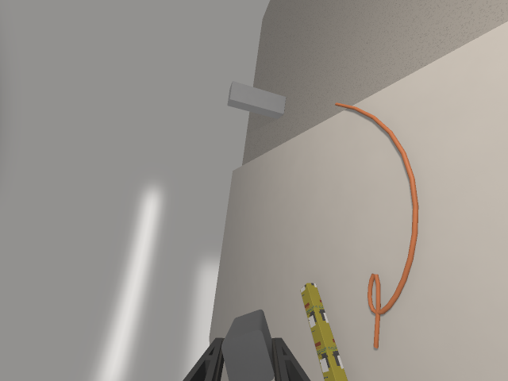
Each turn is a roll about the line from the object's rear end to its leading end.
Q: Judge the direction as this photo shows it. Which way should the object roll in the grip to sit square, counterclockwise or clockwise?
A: Clockwise

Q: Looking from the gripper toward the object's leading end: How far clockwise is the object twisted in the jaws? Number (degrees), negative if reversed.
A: -18
